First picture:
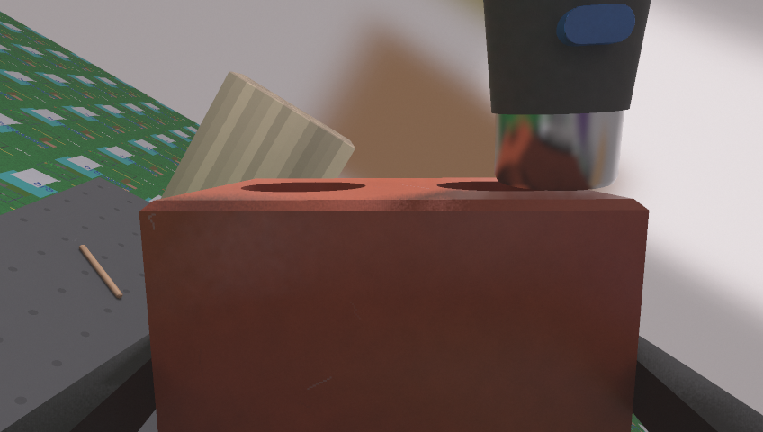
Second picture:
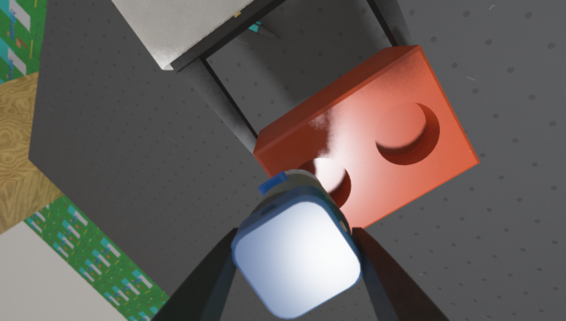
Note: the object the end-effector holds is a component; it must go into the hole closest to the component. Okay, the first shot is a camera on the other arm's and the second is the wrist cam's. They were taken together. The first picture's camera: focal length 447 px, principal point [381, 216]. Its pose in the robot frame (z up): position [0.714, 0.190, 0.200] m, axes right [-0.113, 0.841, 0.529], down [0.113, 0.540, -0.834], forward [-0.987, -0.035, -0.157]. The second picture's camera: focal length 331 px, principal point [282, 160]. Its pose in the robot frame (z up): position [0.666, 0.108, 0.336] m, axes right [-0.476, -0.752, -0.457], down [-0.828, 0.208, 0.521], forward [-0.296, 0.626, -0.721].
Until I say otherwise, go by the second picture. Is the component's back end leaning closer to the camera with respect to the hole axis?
Yes
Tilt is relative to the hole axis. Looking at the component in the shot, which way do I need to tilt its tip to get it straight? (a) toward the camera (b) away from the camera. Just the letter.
a
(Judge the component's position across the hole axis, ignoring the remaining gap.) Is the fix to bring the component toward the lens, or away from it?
Toward the lens, 1.2 mm.
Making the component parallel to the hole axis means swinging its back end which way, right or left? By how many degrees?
1° right
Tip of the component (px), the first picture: [553, 178]
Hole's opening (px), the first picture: [498, 185]
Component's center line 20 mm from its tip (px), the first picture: [557, 99]
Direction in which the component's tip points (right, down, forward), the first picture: [0.05, 0.96, 0.27]
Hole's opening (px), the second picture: [320, 187]
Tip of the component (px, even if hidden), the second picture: [296, 195]
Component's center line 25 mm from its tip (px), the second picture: [296, 210]
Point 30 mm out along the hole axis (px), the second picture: [327, 212]
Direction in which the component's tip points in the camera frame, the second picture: [0.04, -0.18, 0.98]
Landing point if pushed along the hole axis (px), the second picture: [296, 193]
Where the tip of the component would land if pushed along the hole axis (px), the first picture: [552, 186]
